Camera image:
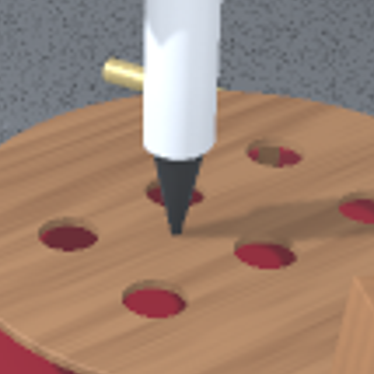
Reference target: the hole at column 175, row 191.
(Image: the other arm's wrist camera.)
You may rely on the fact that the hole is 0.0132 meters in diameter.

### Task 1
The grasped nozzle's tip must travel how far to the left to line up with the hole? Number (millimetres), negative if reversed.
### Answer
+0.8
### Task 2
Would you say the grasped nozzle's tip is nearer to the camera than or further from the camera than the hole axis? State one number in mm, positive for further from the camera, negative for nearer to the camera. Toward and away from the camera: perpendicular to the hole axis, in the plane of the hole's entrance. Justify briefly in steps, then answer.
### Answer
Leading end at [175, 233], hole at [175, 191]
Gap along the axis ≈ 0.2 mm
Pushed straight in, it lands at [175, 233]
Its miss has a component of 42.1 px nearer to the camera
Scale that way ≈ 2.49 px/mm
Offset = 42.1 / 2.49 = 16.9 mm
Answer: -16.9
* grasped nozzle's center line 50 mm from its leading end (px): [182, 9]
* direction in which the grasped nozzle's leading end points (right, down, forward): [0.10, 0.79, 0.60]
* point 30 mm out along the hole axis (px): [184, 67]
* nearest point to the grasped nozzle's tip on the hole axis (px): [175, 190]
